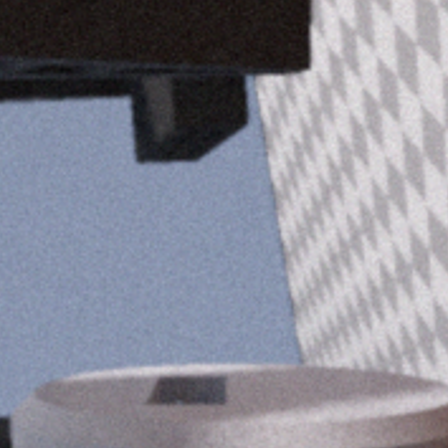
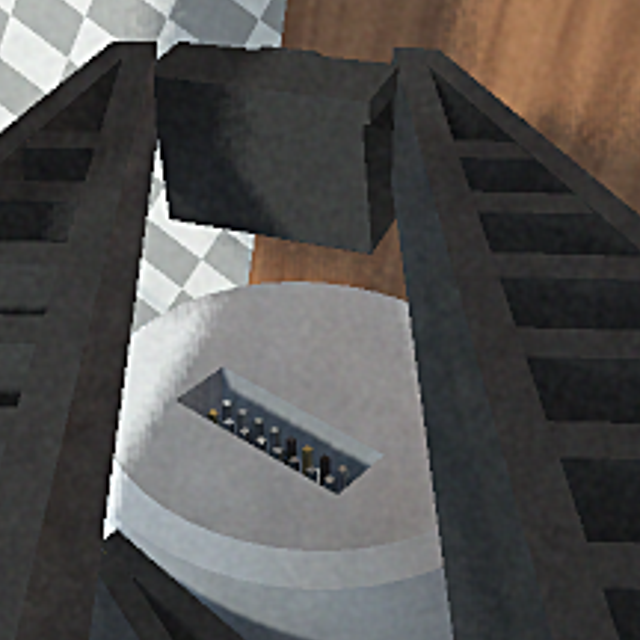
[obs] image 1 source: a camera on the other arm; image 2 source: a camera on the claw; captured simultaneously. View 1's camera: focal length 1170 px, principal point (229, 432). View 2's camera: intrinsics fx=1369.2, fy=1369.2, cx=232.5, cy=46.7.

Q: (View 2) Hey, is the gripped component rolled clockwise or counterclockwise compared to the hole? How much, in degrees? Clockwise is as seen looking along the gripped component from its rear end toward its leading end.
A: Counterclockwise, 15 deg
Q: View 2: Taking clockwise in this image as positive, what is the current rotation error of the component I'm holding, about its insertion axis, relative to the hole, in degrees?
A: -15°
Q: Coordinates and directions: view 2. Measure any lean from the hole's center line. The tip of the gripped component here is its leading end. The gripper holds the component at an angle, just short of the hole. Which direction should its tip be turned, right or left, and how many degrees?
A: Left, 7 degrees
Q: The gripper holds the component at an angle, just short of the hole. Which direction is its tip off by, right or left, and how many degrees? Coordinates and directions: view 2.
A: Right, 7 degrees
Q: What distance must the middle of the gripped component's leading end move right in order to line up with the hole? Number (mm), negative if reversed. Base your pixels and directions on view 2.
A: 0
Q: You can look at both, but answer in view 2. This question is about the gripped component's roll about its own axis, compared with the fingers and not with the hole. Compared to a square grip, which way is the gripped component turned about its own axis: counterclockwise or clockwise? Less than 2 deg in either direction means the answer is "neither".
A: Clockwise
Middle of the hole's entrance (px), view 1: (190, 389)
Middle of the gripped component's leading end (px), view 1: (188, 146)
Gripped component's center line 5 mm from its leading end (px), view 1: (183, 91)
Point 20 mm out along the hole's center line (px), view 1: (188, 173)
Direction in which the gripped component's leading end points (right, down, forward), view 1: [0.08, 0.99, 0.09]
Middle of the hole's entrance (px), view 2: (276, 426)
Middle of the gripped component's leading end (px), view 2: (283, 219)
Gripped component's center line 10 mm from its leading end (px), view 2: (272, 116)
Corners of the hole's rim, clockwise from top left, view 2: (174, 400), (222, 366), (384, 455), (337, 495)
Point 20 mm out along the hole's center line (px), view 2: (282, 242)
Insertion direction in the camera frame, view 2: [-0.01, 0.92, 0.40]
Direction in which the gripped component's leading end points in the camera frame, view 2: [0.10, 0.91, 0.40]
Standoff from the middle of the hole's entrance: 22 mm
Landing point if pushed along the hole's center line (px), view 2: (276, 426)
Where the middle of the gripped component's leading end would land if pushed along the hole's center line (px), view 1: (189, 389)
